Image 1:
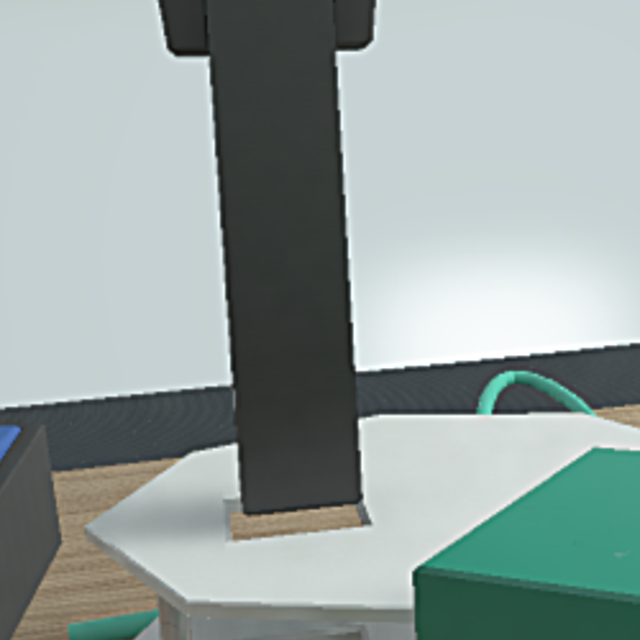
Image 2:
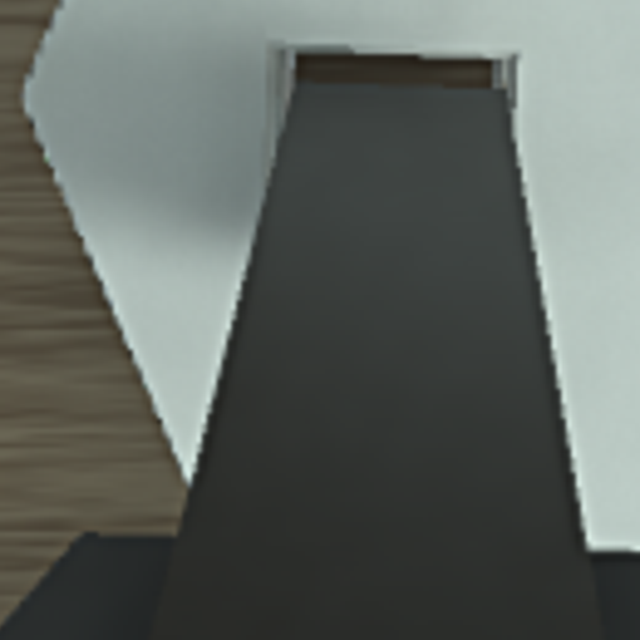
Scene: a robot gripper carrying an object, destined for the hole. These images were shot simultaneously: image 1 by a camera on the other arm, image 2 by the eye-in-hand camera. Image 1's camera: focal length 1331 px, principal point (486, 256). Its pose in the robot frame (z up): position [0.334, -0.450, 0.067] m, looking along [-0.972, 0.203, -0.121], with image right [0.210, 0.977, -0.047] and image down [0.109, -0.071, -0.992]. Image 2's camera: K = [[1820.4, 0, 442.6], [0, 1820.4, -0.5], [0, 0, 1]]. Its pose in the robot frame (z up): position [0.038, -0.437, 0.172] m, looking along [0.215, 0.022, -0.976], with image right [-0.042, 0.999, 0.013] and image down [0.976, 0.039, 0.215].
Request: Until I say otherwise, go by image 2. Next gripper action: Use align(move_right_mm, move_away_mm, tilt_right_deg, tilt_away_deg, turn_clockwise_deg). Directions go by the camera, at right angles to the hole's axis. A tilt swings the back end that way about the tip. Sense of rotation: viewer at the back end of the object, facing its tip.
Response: align(-0.9, -0.6, 0, 0, 0)
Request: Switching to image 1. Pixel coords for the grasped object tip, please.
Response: (299, 495)
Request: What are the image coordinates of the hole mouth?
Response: (295, 512)
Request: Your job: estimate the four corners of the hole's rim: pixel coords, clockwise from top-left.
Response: (228, 500), (351, 487), (366, 524), (231, 539)
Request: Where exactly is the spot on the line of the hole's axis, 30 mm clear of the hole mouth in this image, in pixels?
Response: (284, 351)
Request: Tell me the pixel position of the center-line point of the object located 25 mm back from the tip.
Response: (290, 360)
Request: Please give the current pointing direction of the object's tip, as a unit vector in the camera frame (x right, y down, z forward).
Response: [0.05, 0.99, 0.12]
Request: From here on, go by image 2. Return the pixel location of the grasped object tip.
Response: (396, 183)
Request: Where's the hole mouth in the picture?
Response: (388, 167)
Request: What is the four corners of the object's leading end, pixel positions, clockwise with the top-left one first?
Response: (304, 89), (495, 96), (486, 276), (300, 269)
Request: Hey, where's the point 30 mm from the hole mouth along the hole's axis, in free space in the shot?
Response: (382, 273)
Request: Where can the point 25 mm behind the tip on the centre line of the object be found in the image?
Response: (393, 273)
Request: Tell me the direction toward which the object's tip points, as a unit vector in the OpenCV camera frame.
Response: [-0.01, -0.22, 0.98]
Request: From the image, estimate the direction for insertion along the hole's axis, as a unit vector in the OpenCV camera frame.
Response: [-0.01, -0.22, 0.98]
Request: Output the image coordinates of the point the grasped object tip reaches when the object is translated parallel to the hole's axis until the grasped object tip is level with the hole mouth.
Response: (397, 173)
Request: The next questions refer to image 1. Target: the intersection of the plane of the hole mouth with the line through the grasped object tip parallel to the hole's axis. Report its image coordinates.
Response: (300, 512)
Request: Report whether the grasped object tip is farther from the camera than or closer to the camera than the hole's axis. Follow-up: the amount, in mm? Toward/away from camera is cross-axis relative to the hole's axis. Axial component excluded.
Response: 0.6 mm closer
